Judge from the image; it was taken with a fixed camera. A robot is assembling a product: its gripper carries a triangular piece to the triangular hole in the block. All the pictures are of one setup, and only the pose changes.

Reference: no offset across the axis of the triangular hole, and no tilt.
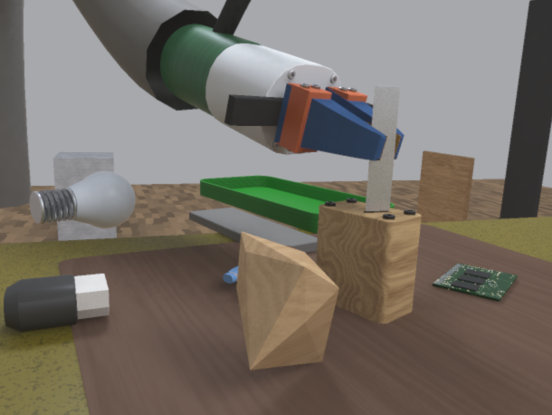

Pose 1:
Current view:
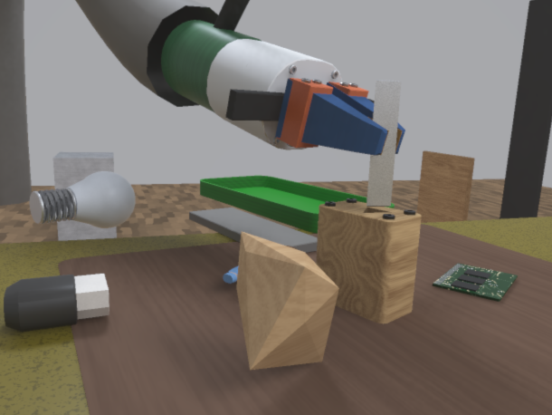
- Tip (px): (375, 205)
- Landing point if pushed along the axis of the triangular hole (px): (375, 210)
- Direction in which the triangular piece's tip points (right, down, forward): [-0.03, 0.98, 0.21]

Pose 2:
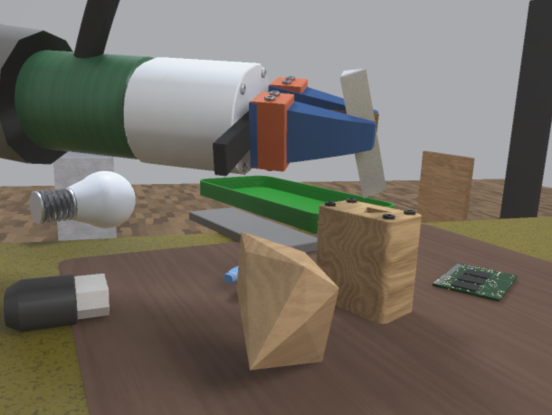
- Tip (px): (371, 192)
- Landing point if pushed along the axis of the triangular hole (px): (370, 210)
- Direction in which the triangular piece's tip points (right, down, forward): [0.25, 0.88, 0.41]

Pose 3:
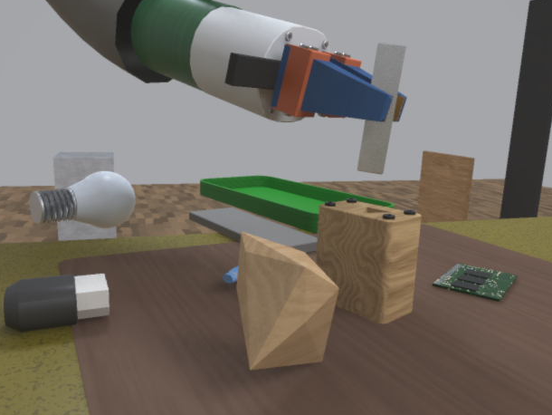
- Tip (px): (369, 171)
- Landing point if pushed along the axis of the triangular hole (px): (367, 209)
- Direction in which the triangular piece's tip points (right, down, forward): [-0.11, 0.95, 0.29]

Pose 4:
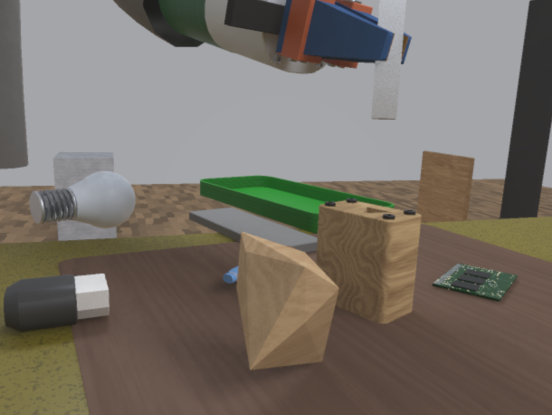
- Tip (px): (380, 119)
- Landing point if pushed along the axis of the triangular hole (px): (373, 210)
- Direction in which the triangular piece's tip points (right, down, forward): [-0.03, 0.98, 0.21]

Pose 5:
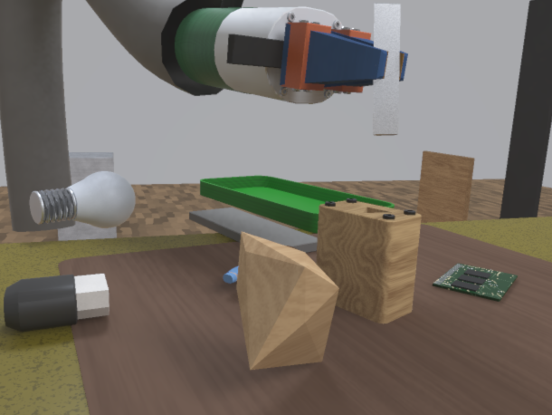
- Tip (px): (382, 135)
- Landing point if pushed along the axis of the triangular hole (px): (376, 210)
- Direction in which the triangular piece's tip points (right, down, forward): [0.02, 0.99, 0.14]

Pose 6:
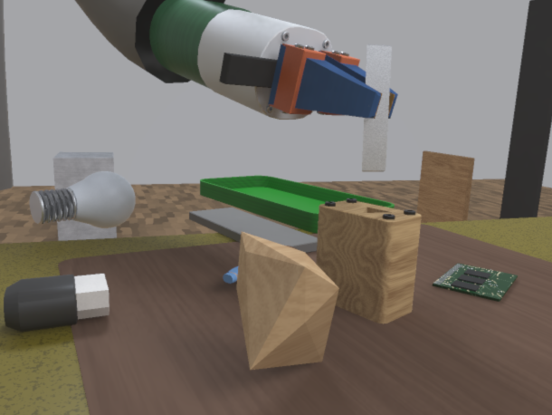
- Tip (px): (370, 171)
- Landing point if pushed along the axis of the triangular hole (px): (367, 208)
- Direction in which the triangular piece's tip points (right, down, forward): [-0.01, 0.98, 0.17]
